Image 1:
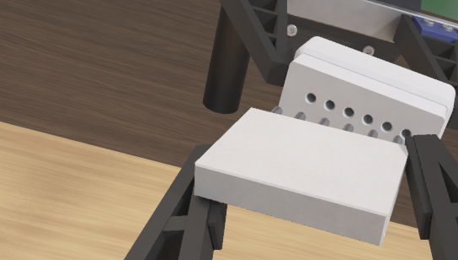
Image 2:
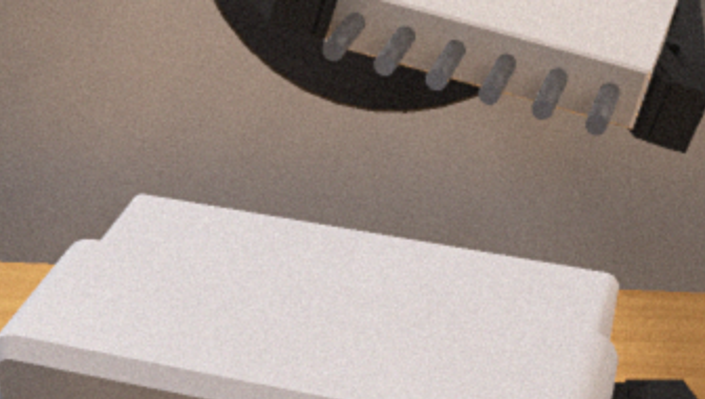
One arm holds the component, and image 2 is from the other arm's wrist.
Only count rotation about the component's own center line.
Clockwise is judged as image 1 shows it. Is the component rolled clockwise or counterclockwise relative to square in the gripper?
Clockwise
